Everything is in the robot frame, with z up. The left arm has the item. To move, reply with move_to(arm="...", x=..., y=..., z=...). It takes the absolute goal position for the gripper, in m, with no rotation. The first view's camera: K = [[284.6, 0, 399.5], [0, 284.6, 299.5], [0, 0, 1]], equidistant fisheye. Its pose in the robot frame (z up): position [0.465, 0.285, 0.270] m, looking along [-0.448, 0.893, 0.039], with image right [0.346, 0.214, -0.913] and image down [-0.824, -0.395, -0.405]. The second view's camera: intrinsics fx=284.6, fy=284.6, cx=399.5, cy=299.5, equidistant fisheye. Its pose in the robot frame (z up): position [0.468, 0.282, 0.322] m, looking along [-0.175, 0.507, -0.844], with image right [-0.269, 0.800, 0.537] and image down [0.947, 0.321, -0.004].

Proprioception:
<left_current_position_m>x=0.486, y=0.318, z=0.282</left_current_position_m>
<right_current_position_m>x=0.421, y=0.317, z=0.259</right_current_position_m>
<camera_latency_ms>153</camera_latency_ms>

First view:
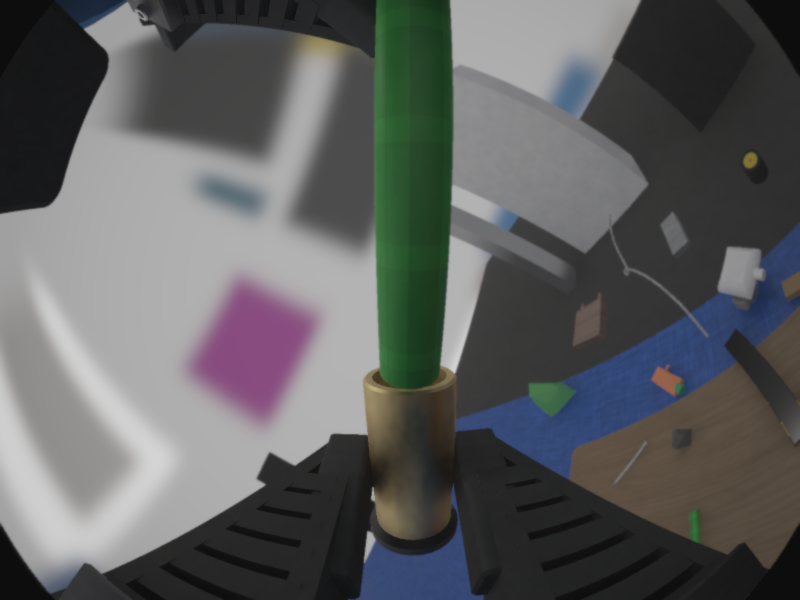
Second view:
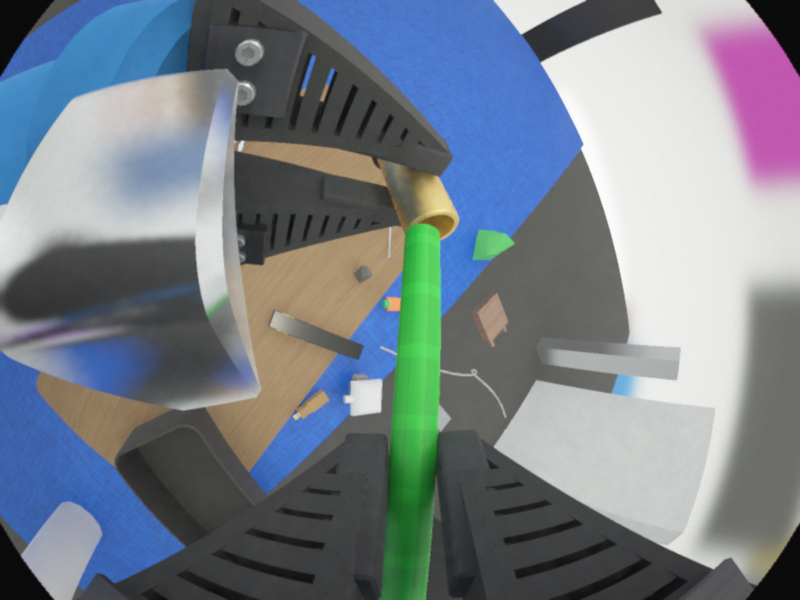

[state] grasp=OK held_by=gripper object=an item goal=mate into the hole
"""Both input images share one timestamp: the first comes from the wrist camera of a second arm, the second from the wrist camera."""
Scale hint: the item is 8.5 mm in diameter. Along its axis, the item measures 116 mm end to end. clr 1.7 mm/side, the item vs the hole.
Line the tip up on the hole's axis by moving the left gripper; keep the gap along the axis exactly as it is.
move_to(arm="left", x=0.484, y=0.322, z=0.282)
